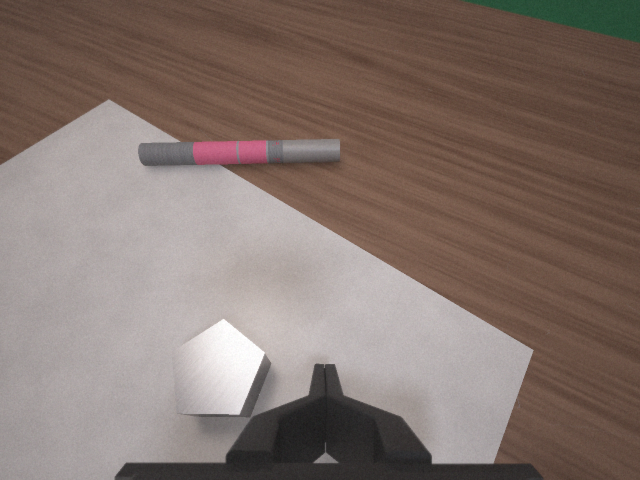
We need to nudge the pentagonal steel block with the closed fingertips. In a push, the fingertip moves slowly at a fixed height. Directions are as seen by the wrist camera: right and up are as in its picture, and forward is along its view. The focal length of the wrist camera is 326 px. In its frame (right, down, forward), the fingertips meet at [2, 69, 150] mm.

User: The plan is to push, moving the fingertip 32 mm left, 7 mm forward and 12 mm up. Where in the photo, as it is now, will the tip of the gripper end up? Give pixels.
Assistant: [257, 356]

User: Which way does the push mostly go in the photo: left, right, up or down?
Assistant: left

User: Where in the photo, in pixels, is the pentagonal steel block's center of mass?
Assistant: [222, 372]

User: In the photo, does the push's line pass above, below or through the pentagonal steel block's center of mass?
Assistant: Above it

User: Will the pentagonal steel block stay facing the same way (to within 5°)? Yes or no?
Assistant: No

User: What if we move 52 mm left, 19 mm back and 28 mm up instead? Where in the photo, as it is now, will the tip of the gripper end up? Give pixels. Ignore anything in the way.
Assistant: [196, 339]
